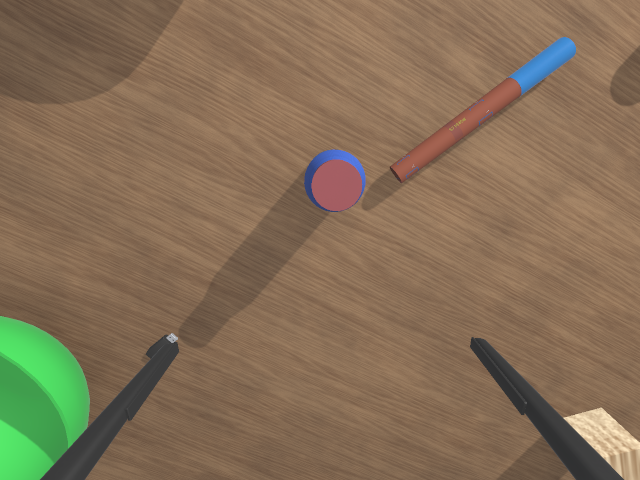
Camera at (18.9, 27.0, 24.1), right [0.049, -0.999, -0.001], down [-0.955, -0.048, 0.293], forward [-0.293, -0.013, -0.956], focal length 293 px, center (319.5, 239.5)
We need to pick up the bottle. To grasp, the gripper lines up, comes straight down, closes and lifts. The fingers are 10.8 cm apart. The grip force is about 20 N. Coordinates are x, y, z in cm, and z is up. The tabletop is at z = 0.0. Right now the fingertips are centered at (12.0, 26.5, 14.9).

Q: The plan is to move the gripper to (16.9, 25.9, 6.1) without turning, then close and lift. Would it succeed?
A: Yes.

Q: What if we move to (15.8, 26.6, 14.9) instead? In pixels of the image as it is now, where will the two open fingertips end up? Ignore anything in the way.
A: (163, 250) and (488, 244)

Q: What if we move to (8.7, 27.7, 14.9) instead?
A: (155, 416) and (423, 412)

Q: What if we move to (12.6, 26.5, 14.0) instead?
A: (187, 320) and (462, 316)

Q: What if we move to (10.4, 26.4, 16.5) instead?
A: (163, 416) and (486, 412)
